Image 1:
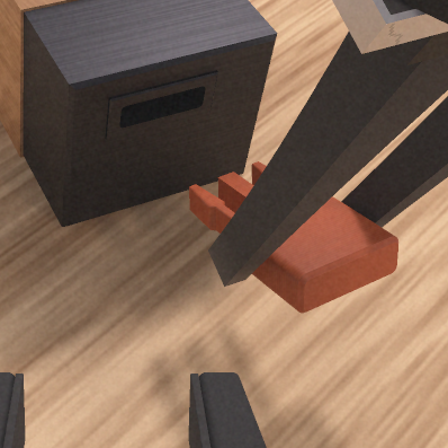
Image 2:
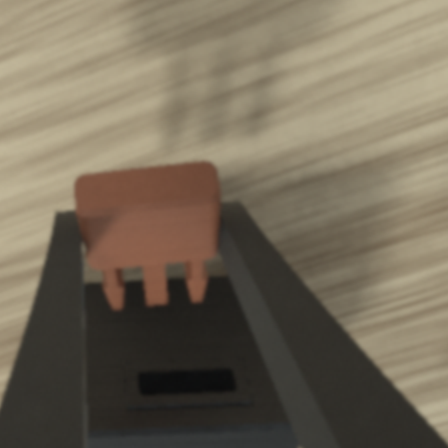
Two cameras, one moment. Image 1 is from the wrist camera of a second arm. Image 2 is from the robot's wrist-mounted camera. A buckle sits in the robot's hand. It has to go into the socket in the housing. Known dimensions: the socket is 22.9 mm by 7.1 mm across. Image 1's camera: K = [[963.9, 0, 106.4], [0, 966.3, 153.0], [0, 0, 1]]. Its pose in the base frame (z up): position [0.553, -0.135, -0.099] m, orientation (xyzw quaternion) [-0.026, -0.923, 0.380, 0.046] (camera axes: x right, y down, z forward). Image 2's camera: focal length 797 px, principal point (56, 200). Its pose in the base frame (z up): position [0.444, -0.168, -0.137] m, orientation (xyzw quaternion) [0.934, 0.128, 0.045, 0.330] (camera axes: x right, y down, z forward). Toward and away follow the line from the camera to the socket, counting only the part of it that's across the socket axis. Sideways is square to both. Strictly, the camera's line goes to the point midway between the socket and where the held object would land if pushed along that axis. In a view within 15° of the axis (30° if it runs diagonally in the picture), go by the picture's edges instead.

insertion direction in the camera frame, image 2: [0.07, 0.78, 0.63]
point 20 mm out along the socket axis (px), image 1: (201, 162)
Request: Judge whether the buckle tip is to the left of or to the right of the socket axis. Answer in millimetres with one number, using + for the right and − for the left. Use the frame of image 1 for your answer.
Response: 1.2
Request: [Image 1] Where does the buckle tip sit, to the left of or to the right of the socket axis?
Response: right
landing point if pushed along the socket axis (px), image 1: (182, 126)
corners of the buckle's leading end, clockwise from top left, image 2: (110, 283), (198, 274), (202, 300), (112, 309)
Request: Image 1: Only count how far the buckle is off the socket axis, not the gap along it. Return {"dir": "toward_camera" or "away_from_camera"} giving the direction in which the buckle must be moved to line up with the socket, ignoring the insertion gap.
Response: {"dir": "toward_camera"}
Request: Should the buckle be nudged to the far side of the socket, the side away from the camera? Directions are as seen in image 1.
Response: No
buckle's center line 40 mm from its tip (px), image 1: (337, 266)
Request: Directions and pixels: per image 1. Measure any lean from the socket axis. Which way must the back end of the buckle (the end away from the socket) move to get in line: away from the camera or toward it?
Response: Away from the camera
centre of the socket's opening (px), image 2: (186, 381)
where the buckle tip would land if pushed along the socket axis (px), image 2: (155, 354)
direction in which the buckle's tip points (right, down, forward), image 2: [0.15, 0.53, 0.84]
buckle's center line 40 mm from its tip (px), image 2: (147, 198)
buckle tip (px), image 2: (155, 291)
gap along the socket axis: 21.9 mm
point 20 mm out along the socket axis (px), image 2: (189, 324)
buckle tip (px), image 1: (224, 185)
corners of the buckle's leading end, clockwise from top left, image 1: (188, 186), (259, 161), (259, 184), (189, 211)
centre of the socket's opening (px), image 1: (163, 106)
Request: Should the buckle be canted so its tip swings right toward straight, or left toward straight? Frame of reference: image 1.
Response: Right
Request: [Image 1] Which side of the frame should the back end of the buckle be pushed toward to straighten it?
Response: Left
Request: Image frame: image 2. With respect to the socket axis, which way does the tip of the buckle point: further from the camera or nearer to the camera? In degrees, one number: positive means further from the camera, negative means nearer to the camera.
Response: 18.9
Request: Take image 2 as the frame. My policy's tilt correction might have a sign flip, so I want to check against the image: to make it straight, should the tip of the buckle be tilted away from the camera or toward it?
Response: The tip should be tilted toward the camera.
